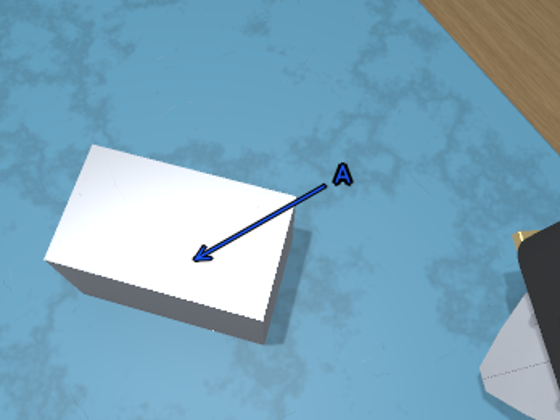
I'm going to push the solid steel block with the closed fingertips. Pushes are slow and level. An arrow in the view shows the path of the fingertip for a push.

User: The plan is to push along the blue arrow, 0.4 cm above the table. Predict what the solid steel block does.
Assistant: It slides, and turns clockwise by about 20° (seen from above).
